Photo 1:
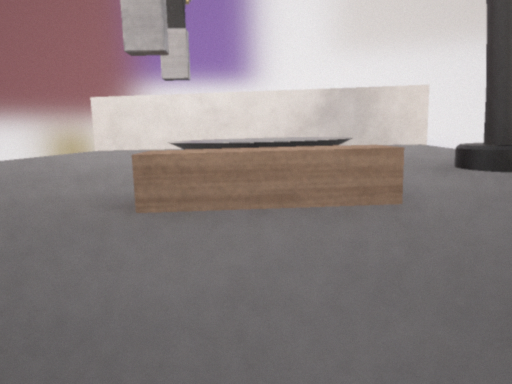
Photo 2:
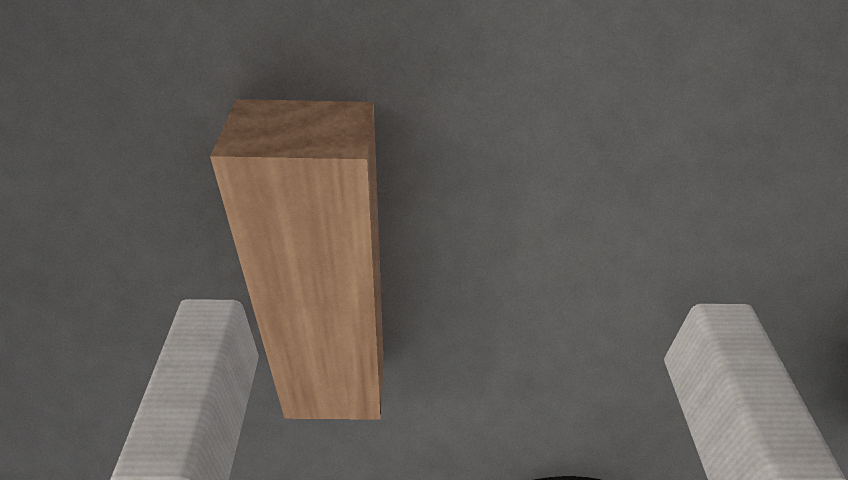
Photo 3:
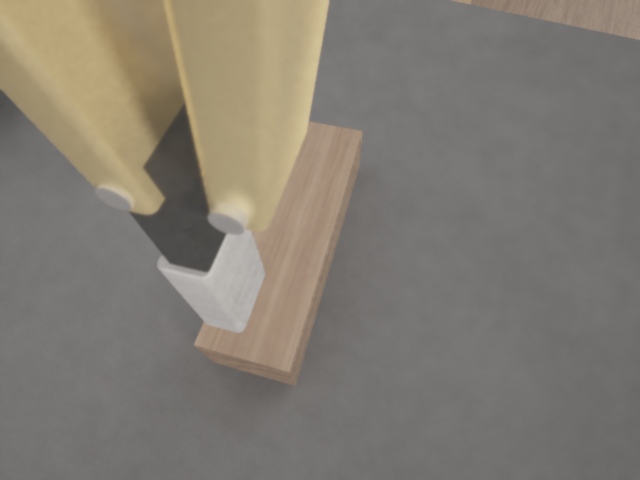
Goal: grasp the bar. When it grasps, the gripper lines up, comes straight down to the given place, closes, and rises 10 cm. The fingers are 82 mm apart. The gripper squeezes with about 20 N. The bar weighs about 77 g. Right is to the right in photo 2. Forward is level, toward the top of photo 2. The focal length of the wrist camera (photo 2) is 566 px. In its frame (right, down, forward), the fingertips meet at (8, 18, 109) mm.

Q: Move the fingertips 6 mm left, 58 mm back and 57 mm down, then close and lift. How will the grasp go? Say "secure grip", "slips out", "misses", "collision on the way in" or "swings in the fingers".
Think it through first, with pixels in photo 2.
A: Open fingertips: (307, 299) and (550, 301)
Their height above the table: 16 mm
Way in: a finger hits the bar at (295, 306).
Answer: collision on the way in
